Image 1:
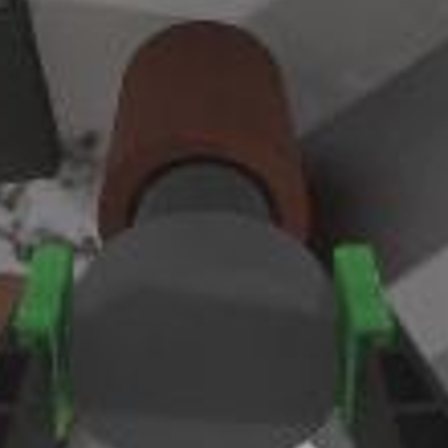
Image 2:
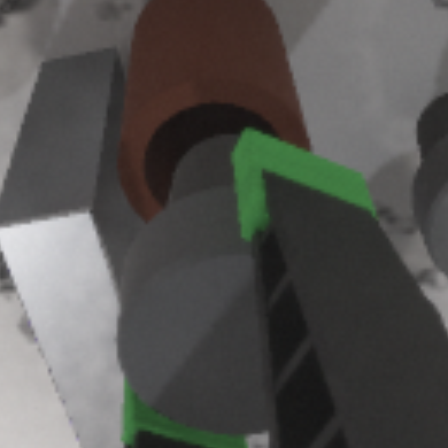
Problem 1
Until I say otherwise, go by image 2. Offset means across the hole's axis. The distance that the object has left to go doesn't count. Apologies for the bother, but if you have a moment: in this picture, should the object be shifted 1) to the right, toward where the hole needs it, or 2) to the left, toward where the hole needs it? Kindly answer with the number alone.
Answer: 2
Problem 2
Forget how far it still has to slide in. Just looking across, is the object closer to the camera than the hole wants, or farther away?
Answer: farther away
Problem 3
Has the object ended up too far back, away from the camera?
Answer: Yes
